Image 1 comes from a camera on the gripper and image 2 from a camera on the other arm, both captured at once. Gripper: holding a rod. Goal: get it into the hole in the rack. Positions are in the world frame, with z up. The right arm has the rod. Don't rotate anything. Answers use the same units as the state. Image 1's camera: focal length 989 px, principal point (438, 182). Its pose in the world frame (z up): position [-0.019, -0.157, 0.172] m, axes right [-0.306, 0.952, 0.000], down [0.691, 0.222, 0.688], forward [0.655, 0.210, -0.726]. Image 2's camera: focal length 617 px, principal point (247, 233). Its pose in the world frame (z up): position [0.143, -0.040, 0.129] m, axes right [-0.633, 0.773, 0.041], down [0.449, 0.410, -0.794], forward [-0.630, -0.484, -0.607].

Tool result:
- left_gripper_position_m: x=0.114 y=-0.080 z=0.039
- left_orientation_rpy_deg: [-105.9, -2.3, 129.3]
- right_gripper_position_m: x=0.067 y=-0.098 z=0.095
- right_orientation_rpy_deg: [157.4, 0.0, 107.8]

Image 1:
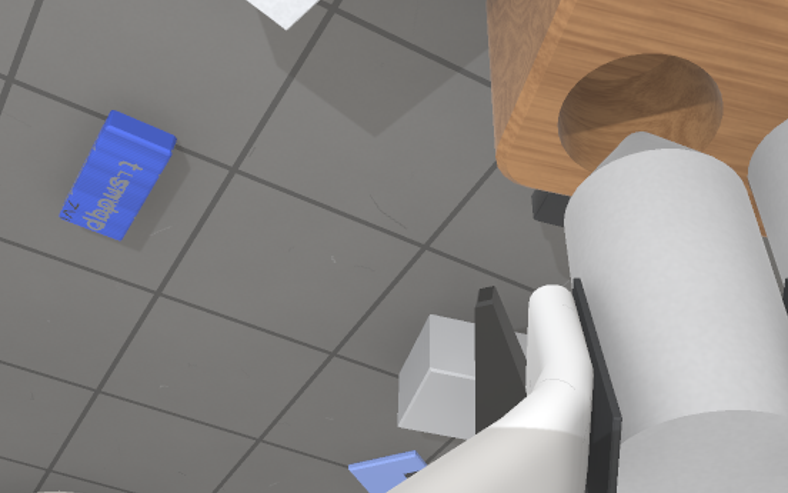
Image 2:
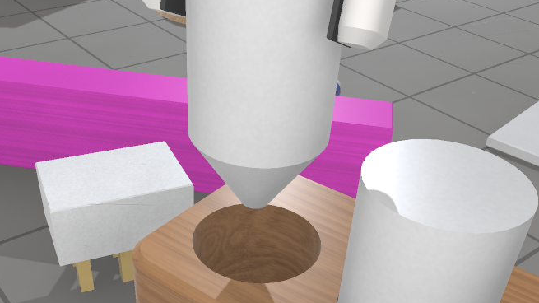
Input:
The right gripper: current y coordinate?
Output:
-0.098
